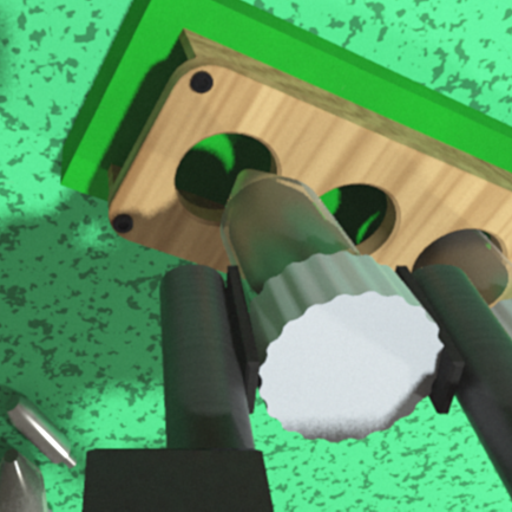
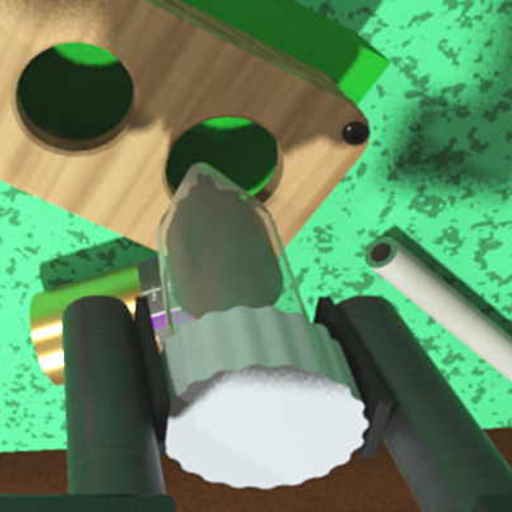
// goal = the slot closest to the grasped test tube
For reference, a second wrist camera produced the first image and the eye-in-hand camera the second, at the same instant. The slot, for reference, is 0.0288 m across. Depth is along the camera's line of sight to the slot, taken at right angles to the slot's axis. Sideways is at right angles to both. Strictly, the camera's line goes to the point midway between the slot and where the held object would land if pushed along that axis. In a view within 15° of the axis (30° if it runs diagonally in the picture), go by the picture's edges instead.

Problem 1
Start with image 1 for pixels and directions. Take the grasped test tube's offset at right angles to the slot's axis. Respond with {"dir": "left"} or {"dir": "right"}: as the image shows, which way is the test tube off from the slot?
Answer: {"dir": "right"}
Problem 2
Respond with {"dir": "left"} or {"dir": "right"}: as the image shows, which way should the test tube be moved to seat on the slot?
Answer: {"dir": "left"}
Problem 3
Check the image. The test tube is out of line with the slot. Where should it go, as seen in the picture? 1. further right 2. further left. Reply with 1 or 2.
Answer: 2
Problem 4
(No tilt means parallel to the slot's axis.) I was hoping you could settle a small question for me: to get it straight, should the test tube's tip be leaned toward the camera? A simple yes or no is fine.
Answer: Yes
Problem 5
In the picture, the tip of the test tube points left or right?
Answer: left
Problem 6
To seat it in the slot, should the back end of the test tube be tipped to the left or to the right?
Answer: left
